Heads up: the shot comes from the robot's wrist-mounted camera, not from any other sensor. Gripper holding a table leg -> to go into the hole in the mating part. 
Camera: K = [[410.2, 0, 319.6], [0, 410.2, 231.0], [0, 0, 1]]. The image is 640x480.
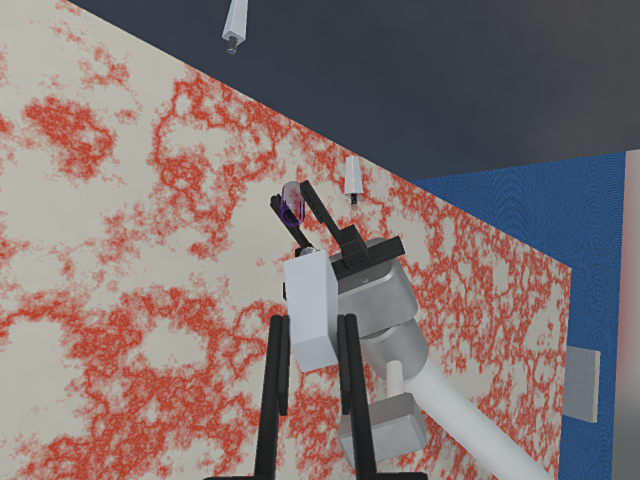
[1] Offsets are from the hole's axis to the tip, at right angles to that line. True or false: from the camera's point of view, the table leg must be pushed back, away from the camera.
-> True
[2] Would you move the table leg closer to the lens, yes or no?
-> No
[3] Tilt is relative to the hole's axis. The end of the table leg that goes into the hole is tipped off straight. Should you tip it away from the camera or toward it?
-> toward
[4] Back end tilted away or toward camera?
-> toward
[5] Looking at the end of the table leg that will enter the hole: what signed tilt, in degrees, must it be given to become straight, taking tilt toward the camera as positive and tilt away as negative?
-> 6°
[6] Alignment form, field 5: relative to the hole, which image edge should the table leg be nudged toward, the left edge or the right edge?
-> Left edge
